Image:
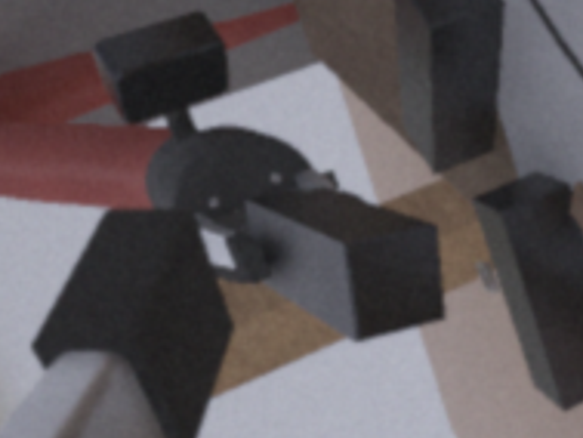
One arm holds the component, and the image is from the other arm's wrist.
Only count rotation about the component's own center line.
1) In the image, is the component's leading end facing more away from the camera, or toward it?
Toward

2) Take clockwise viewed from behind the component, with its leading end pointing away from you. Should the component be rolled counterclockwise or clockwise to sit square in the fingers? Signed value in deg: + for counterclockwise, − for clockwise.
-12.2

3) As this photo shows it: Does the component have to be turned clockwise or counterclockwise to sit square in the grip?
Counterclockwise
